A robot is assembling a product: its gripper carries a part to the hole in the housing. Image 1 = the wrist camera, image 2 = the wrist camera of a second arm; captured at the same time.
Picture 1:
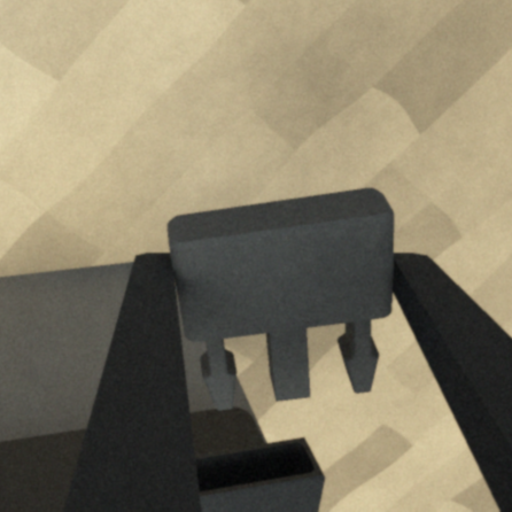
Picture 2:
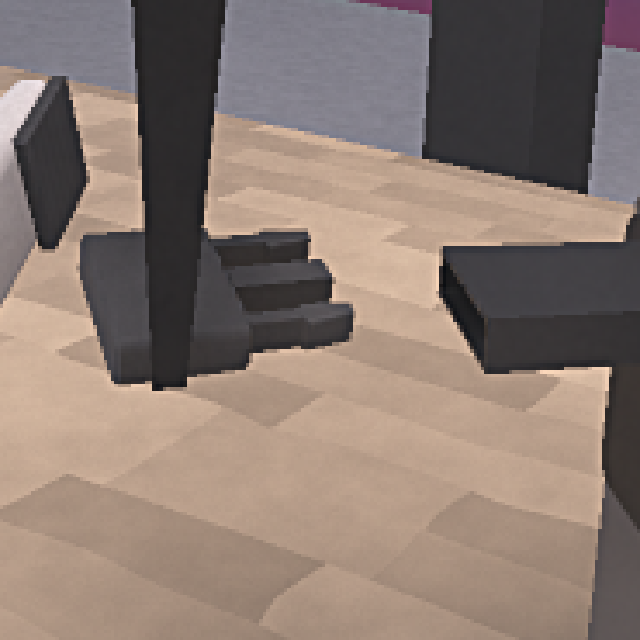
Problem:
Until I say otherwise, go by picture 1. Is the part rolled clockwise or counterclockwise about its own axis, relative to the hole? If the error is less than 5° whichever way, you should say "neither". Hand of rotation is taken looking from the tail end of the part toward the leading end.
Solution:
clockwise
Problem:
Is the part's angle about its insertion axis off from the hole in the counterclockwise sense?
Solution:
No.
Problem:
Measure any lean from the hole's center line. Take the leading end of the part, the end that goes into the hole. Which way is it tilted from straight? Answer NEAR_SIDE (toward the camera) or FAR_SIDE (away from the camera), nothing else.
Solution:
FAR_SIDE
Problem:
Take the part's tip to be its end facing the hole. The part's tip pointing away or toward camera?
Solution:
away
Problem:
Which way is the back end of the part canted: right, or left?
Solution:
It's canted left.
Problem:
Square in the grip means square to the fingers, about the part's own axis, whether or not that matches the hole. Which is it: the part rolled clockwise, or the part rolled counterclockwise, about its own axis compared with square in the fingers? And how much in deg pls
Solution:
0°
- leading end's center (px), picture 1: (289, 387)
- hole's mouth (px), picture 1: (233, 469)
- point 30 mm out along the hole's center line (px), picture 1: (245, 368)
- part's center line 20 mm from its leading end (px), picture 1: (284, 314)
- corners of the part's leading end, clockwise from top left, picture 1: (212, 383), (361, 364), (372, 391), (216, 410)
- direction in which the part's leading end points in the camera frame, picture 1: [0.17, 0.84, 0.51]
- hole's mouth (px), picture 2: (461, 306)
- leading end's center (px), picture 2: (327, 283)
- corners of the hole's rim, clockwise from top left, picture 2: (442, 255), (486, 322), (483, 364), (439, 292)
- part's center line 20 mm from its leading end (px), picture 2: (225, 293)
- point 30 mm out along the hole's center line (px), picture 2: (308, 313)
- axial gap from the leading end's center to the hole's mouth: 25 mm
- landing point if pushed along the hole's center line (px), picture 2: (451, 278)
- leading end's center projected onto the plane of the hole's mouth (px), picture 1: (276, 470)
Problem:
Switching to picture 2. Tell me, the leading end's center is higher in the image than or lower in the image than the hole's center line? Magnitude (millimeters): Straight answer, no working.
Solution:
6 mm higher
